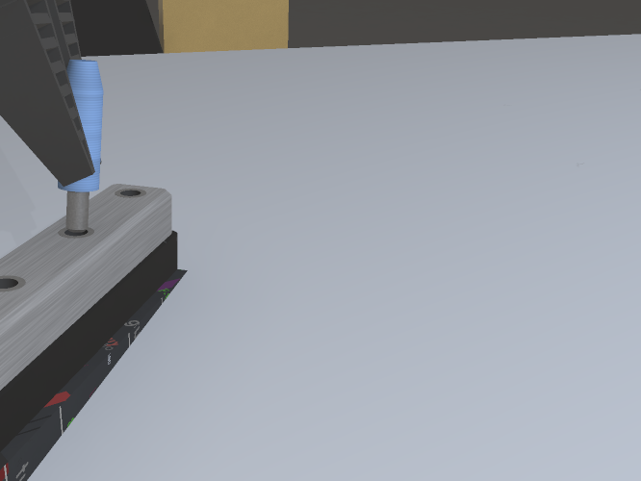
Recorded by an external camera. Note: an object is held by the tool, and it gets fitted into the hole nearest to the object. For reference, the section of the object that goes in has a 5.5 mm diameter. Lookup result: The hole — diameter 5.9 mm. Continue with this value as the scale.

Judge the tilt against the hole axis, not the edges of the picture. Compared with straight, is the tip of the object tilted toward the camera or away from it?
The tip is tilted 5° toward the camera.

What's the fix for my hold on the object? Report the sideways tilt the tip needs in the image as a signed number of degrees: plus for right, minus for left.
4°

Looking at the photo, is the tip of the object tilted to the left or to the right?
To the left.

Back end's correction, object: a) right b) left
b
